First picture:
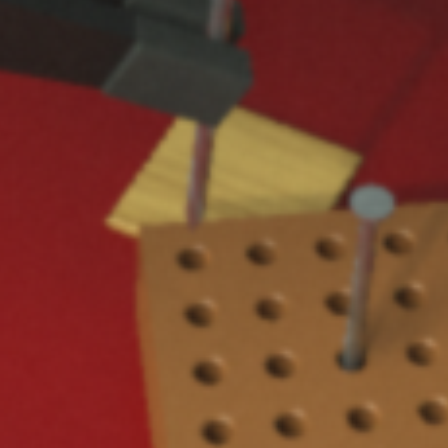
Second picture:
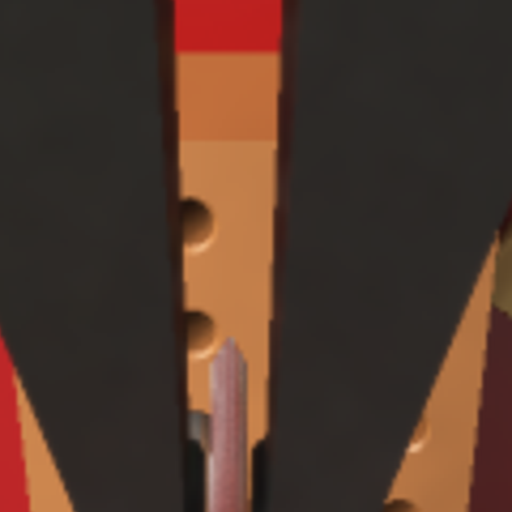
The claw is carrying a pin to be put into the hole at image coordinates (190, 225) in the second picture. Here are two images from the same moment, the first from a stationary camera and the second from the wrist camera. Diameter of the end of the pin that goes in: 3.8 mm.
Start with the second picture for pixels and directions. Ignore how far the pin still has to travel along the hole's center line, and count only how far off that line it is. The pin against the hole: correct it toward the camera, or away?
away
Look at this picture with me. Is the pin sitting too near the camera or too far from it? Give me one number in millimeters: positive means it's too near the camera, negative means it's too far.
+4.5 mm
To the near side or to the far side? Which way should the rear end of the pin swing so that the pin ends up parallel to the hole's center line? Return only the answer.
near side
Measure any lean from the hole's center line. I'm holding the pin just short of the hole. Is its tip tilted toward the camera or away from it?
Toward the camera.
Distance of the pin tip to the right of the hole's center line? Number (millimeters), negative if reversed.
+4.9
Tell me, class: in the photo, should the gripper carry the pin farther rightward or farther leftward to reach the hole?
It should carry it farther leftward.
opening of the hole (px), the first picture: [209, 370]
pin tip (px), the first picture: [192, 232]
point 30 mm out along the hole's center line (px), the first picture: [215, 277]
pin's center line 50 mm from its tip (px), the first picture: [215, 54]
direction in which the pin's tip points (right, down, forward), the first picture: [-0.15, 0.71, 0.68]
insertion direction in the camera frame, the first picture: [-0.10, 0.71, 0.69]
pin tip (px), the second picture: [229, 338]
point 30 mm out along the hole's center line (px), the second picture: [185, 341]
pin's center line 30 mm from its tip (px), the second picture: [228, 504]
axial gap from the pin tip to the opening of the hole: 37.9 mm
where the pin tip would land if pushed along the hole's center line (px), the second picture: [230, 190]
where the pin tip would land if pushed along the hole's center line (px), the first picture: [185, 352]
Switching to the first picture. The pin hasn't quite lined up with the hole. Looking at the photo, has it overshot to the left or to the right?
It has overshot to the left.
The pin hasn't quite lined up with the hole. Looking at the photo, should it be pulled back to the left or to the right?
It should be pulled back to the right.
